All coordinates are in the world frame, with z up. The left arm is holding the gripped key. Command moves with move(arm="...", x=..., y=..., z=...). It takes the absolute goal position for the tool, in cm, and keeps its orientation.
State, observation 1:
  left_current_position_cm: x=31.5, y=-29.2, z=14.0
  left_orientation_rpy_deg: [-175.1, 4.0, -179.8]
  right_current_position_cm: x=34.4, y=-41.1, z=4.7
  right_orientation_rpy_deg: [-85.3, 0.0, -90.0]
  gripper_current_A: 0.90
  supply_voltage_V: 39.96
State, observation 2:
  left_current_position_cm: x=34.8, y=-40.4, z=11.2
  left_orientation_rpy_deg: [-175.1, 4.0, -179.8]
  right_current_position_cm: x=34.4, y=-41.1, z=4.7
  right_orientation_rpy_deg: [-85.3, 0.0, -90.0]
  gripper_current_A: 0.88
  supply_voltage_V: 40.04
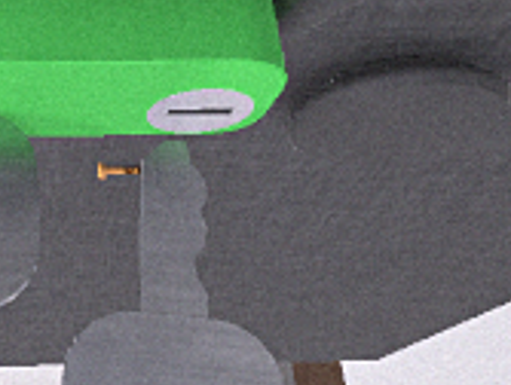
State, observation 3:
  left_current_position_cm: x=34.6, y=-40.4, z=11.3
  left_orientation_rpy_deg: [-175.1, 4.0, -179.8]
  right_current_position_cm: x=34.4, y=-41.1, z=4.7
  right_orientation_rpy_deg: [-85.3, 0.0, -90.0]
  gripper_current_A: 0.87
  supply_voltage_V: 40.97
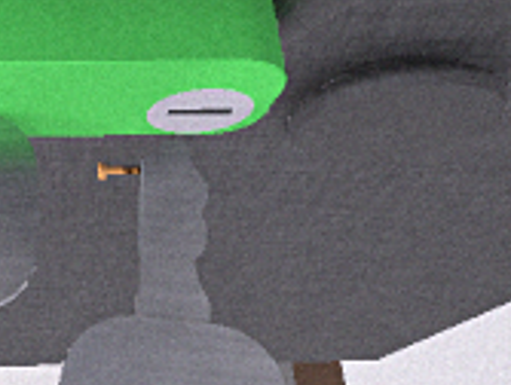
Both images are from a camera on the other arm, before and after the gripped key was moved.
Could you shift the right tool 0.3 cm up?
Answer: move(arm="right", x=34.4, y=-41.1, z=5.0)
